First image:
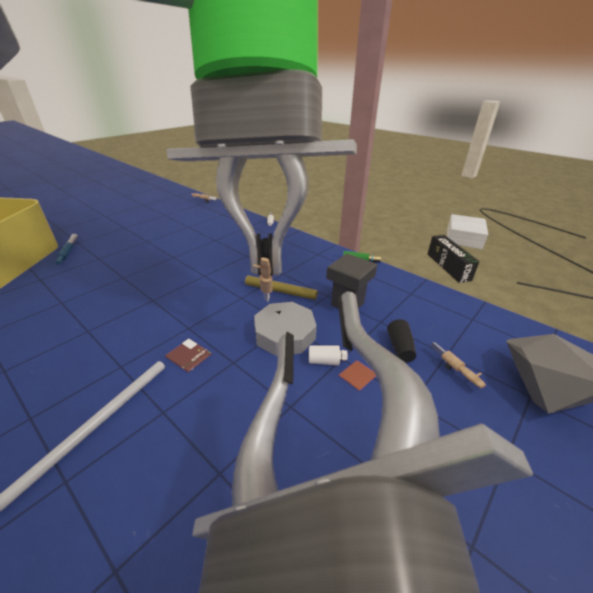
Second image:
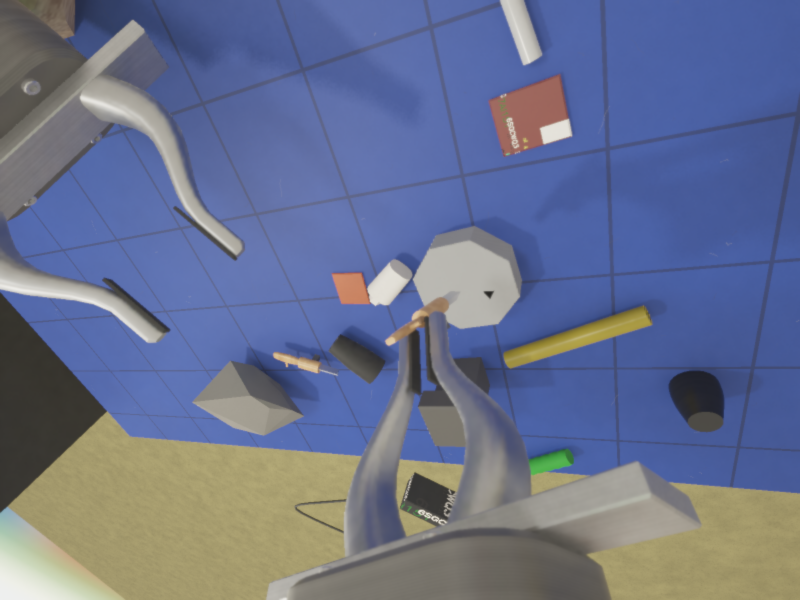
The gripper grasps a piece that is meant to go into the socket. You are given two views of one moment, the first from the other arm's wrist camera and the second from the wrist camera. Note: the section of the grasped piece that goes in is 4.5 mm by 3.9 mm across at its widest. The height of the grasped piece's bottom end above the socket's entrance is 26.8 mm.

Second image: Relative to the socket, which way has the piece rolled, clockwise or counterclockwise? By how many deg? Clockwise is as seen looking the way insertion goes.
Hard to tell from this view: somewhere between 12° clockwise and 18° counterclockwise. A closer look or another angle would help.

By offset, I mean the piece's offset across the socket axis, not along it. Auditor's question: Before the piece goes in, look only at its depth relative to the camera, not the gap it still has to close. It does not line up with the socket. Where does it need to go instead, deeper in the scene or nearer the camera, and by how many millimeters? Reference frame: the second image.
Deeper in the scene, 15 mm

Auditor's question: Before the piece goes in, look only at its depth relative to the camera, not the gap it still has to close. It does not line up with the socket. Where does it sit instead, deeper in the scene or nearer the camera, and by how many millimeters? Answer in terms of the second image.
Nearer the camera, 15 mm

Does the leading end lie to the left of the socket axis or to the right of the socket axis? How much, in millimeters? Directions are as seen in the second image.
Left, 14 mm

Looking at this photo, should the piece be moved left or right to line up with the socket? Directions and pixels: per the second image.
It should be moved right.

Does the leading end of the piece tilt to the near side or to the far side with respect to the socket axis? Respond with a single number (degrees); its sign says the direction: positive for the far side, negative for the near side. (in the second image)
7

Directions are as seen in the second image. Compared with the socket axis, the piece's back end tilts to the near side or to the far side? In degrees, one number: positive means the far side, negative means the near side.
-7

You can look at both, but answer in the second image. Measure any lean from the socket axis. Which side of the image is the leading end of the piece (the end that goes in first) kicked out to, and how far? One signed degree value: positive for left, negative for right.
-20°

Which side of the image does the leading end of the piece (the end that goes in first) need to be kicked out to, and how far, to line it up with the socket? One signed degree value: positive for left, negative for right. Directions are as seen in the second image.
20°
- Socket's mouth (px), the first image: (278, 312)
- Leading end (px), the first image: (267, 299)
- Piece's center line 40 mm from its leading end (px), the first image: (265, 265)
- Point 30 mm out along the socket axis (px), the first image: (277, 281)
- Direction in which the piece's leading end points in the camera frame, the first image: [-0.04, 0.55, 0.84]
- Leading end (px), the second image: (456, 294)
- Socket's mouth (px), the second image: (489, 293)
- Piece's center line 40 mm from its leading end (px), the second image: (400, 333)
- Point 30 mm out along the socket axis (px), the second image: (480, 333)
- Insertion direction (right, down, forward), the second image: [0.29, -0.57, 0.77]
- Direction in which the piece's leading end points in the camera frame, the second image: [0.58, -0.35, 0.74]
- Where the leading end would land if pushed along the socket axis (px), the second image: (467, 261)
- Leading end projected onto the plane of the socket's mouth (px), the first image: (268, 326)
